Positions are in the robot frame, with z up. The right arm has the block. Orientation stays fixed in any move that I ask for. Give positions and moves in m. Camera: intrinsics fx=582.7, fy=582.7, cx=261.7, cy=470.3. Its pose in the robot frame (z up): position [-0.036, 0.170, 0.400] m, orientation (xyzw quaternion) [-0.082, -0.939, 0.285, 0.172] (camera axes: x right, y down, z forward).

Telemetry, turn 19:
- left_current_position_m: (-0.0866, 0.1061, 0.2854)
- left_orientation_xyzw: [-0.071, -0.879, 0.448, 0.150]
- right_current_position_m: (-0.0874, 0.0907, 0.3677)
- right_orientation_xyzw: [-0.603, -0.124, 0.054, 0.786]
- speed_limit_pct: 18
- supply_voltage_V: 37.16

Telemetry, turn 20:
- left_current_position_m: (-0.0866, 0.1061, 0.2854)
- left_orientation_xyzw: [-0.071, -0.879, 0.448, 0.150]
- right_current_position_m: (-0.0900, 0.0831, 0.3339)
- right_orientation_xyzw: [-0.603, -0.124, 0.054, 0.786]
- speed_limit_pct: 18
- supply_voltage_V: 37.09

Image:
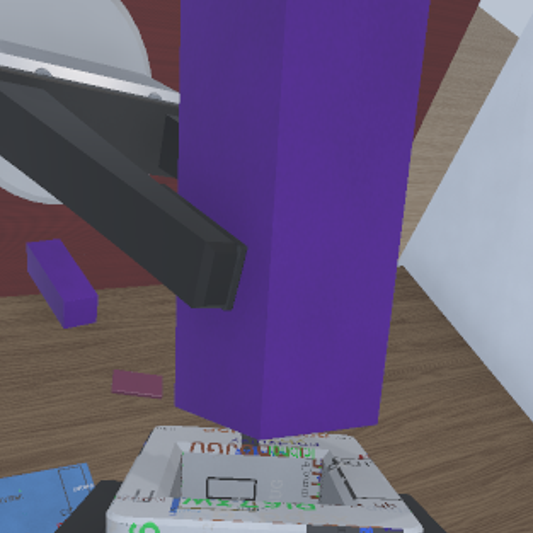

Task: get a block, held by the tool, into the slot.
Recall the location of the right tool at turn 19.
(-0.0874, 0.0907, 0.3677)

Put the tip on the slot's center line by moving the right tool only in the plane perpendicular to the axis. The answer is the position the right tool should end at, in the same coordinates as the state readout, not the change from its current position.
(-0.0848, 0.0863, 0.3364)
